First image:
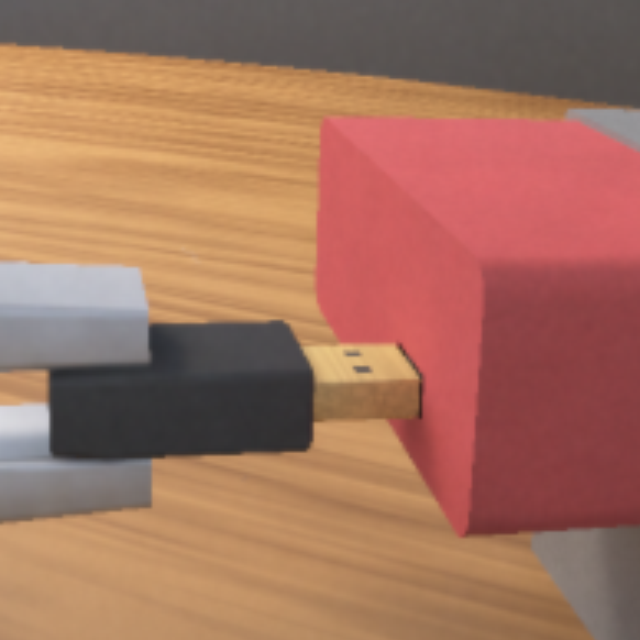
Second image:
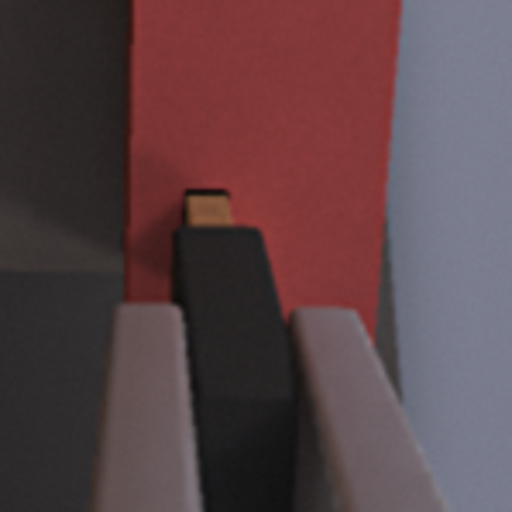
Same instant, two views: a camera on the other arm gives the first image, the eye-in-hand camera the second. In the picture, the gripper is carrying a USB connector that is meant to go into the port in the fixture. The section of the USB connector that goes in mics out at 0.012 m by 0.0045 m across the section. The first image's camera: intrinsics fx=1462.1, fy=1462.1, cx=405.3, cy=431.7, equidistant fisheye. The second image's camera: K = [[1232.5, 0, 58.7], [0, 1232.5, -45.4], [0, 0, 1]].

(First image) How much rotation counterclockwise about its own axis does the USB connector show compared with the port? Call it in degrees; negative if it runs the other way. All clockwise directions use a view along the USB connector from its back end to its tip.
0
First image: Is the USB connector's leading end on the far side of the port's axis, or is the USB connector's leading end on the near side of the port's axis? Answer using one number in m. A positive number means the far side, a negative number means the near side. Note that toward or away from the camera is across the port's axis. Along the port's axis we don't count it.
-0.0002
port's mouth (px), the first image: (408, 379)
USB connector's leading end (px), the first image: (407, 379)
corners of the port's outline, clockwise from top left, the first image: (397, 339), (424, 376), (421, 421), (395, 381)
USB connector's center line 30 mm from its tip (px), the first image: (132, 389)
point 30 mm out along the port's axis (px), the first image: (133, 389)
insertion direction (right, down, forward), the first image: [0.97, -0.04, 0.23]
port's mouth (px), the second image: (204, 240)
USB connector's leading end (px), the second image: (204, 242)
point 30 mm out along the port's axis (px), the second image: (230, 409)
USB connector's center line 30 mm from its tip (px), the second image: (232, 414)
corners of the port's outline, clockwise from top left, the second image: (183, 188), (229, 189), (225, 290), (180, 289)
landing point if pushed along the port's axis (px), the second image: (204, 241)
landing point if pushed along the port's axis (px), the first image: (409, 379)
